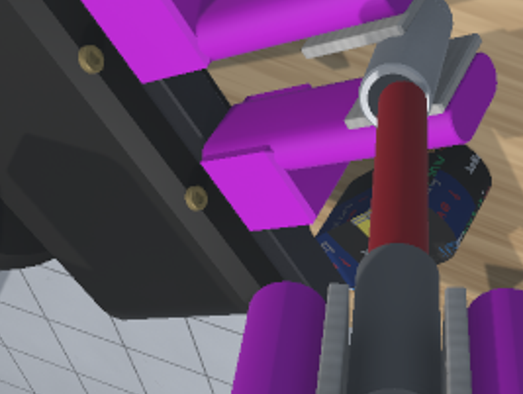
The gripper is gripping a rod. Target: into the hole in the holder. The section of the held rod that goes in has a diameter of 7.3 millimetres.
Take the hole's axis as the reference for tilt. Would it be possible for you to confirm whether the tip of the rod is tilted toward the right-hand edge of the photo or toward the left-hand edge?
It is tilted toward the left-hand edge.

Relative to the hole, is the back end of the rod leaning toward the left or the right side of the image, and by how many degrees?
Toward the right side, 7 degrees

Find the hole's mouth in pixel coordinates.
(394, 100)

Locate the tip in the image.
(402, 104)

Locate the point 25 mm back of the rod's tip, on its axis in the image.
(400, 188)

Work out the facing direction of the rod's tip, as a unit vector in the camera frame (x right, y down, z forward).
[0.03, -0.65, 0.76]

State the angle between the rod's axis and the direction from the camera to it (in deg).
25

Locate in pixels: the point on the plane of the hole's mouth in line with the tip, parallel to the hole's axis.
(403, 102)

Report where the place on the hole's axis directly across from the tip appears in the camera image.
(394, 102)
